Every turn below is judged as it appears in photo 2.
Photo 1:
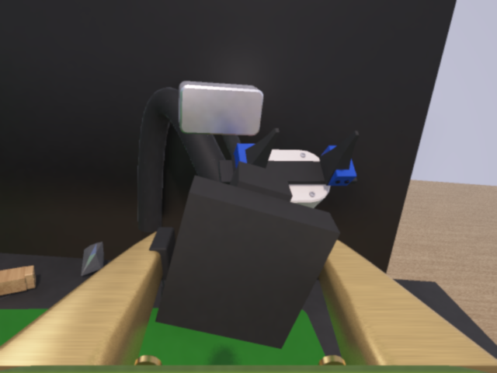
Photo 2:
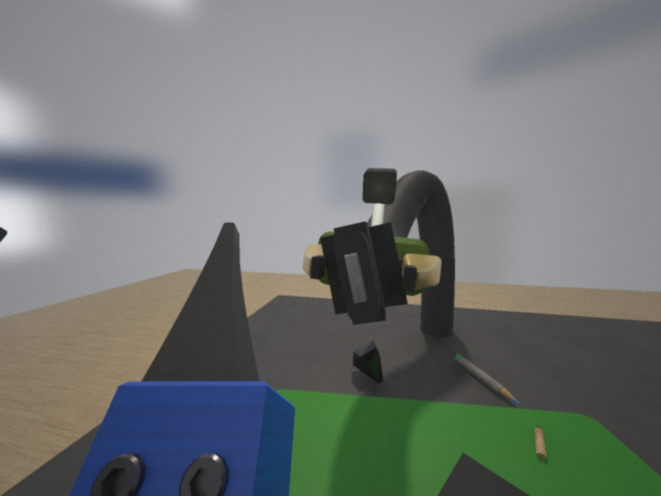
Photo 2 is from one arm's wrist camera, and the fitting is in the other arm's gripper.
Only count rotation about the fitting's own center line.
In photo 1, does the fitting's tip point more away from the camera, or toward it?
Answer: away
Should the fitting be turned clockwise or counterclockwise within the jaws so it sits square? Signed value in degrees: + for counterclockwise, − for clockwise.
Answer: -17
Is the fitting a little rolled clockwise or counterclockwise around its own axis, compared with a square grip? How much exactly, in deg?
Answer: counterclockwise, 17°
